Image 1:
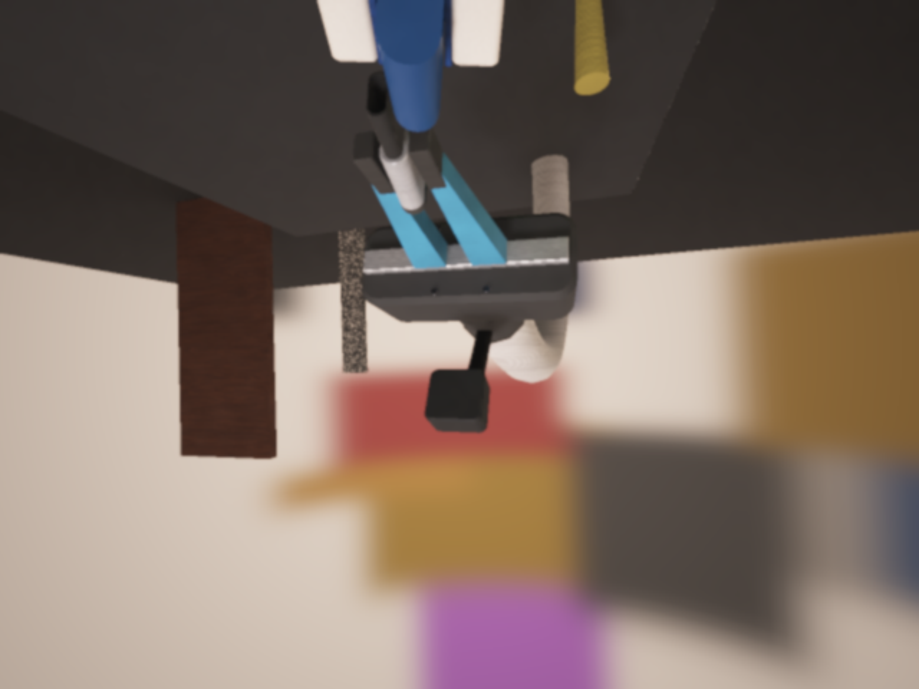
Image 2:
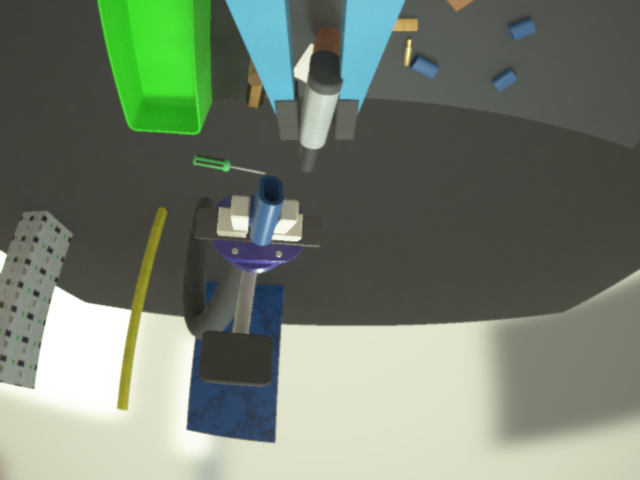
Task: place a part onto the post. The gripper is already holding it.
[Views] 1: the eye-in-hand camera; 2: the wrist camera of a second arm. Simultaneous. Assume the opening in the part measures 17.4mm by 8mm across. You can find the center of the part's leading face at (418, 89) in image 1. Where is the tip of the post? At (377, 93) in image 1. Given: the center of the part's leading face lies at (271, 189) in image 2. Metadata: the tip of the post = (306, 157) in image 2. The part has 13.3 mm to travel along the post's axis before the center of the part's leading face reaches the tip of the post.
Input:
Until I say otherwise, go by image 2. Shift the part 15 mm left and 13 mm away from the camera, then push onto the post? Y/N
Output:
No. That move goes the wrong way. Swing the part's tail end 7.7 degrees right and 19.1 degrees away from the camera, pivoting on its leading end. Turn it 2.7 degrees counterclockwise, as seen from its tail end. Shift the part 15 mm right and 13 mm away from the camera. Then guide it straight on.

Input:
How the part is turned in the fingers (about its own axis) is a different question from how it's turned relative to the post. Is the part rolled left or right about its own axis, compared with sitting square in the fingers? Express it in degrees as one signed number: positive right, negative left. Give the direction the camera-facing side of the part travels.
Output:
2.6

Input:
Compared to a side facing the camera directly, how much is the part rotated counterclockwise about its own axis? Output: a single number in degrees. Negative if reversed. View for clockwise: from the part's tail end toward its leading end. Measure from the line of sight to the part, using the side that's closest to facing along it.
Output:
-11.7

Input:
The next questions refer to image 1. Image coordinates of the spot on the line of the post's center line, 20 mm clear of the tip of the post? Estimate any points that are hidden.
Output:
(355, 33)

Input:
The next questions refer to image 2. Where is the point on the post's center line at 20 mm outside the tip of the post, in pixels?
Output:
(302, 177)

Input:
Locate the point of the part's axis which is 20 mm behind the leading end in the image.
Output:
(264, 215)

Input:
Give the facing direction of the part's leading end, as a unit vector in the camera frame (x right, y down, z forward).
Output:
[0.29, -0.60, -0.75]

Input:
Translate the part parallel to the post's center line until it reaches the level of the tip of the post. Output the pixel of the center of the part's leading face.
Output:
(271, 176)

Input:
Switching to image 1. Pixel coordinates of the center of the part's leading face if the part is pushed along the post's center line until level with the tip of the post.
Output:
(426, 124)

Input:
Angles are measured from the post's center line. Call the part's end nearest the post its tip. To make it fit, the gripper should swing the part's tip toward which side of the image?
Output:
Right

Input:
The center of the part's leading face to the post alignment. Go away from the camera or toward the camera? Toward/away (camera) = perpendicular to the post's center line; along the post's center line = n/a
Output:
away

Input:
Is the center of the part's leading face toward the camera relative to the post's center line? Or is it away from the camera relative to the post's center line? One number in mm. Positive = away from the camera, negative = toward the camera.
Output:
-16
